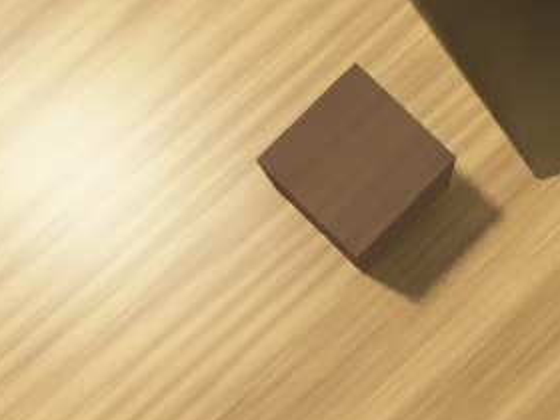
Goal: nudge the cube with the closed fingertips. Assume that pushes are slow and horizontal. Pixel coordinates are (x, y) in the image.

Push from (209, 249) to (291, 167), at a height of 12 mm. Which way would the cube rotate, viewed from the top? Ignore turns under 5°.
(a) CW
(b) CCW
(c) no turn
a
